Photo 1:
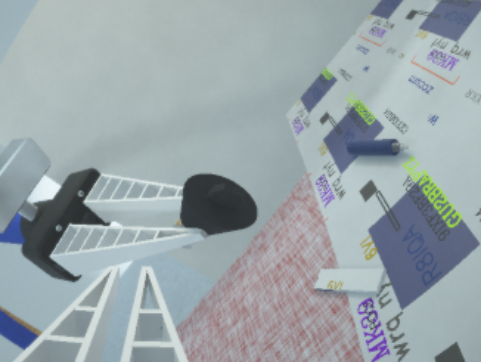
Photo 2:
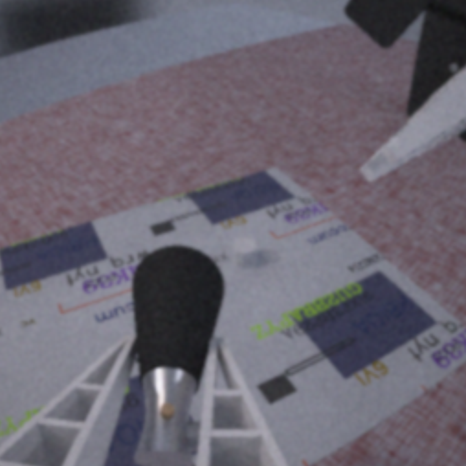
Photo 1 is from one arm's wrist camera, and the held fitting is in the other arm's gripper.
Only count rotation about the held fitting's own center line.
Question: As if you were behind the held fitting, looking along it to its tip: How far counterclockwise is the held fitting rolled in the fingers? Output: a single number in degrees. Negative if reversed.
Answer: -8

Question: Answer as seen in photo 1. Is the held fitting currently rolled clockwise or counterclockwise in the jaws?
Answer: counterclockwise
